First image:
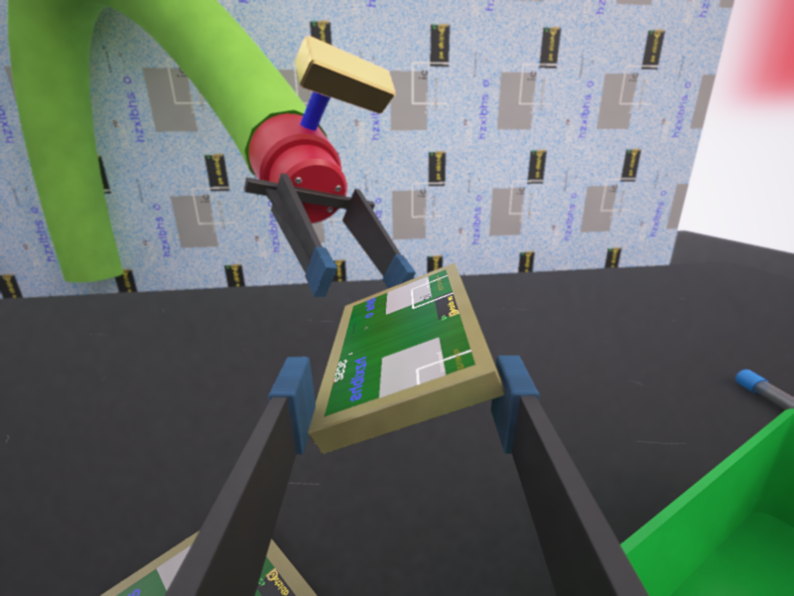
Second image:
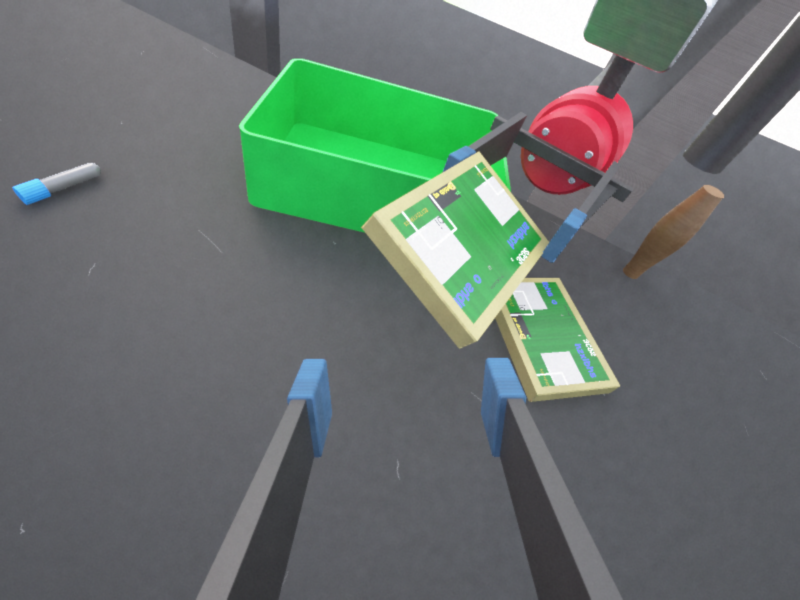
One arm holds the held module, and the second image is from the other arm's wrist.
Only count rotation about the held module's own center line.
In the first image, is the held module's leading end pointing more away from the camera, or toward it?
Away
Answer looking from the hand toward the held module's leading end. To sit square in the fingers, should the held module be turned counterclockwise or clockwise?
Clockwise
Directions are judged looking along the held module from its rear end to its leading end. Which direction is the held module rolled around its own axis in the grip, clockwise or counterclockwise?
Counterclockwise
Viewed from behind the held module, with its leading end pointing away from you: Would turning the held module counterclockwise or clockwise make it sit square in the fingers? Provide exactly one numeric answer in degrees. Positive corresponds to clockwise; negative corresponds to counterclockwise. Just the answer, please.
+23
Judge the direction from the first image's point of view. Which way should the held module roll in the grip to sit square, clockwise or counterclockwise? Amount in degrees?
Clockwise, 23°
